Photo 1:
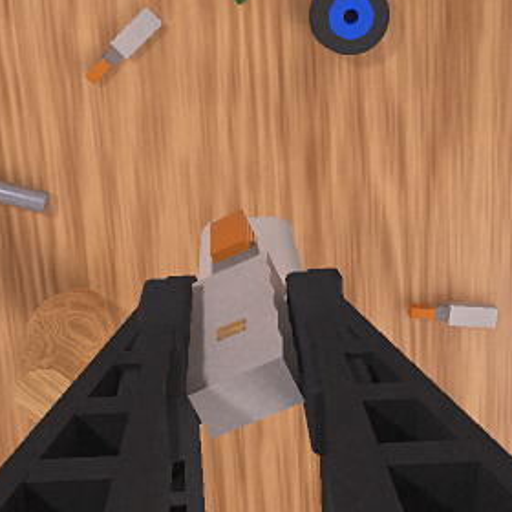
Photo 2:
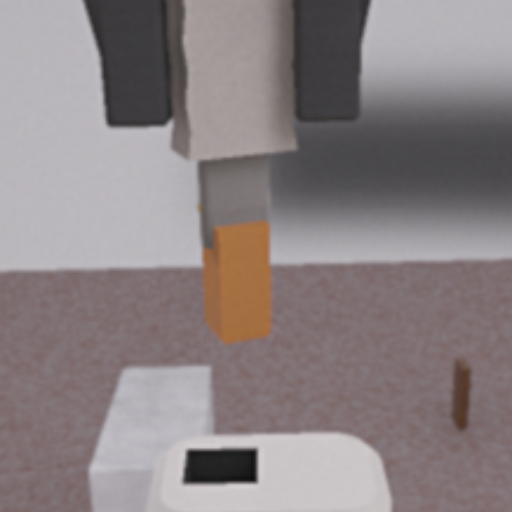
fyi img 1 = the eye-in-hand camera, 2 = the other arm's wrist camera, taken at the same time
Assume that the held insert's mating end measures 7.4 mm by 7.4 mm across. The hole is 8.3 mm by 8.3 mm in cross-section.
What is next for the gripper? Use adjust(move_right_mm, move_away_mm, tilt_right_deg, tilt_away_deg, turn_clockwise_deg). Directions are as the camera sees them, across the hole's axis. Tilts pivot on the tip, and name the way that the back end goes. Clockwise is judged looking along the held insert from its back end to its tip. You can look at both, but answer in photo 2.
adjust(-2.9, -28.2, -1, 2, 22)

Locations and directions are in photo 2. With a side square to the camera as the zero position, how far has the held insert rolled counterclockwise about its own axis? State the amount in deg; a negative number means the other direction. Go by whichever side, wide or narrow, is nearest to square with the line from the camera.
20

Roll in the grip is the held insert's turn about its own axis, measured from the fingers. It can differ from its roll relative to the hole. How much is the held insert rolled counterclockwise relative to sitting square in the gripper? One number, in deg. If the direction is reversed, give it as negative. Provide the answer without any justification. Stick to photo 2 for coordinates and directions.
22

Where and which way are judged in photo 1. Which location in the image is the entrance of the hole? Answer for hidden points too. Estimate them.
(231, 338)

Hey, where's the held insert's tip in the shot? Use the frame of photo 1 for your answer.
(233, 229)

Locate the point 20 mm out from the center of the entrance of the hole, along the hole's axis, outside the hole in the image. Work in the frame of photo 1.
(233, 387)

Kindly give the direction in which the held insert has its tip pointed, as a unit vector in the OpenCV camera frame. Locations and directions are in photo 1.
[-0.01, -0.28, 0.96]

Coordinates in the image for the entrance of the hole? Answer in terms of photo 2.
(221, 465)

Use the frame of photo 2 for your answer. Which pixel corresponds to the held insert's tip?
(237, 332)

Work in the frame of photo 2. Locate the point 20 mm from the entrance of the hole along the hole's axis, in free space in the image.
(213, 306)

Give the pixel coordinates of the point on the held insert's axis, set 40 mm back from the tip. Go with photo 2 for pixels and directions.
(229, 40)

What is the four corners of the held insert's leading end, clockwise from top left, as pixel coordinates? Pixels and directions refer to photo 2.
(209, 327), (250, 320), (267, 336), (224, 344)

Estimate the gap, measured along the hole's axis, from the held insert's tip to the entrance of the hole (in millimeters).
6.0 mm

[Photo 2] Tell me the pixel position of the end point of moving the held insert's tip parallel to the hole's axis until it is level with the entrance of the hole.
(239, 370)

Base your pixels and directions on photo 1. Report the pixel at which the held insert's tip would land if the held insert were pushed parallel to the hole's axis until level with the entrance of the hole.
(233, 219)

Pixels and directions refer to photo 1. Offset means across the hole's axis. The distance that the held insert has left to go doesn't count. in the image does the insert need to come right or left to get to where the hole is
left

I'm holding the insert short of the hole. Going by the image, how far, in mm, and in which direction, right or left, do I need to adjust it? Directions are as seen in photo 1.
1.2 mm, left

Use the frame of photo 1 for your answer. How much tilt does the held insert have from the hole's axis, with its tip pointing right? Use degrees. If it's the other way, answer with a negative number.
-1
